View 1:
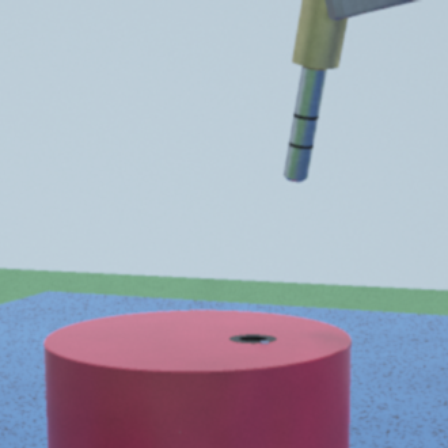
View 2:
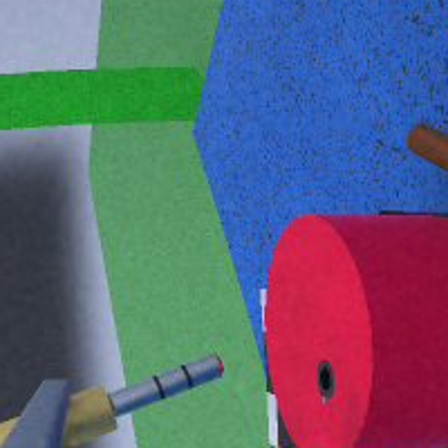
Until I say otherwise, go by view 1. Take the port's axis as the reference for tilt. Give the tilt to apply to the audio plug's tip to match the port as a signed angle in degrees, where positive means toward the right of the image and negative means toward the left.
+9°

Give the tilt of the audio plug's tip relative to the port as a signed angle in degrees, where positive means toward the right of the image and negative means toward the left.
-9°

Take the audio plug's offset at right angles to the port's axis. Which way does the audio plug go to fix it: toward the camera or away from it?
Toward the camera, 19 mm.

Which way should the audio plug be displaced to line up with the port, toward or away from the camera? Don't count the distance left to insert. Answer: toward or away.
toward

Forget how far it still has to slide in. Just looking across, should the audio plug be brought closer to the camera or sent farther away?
closer

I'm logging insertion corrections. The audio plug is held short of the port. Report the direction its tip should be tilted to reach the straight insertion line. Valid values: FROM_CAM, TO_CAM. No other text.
TO_CAM

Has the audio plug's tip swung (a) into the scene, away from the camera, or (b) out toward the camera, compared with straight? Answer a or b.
a

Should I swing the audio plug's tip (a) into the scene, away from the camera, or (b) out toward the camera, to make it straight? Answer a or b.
b

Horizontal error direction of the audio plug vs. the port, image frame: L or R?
R
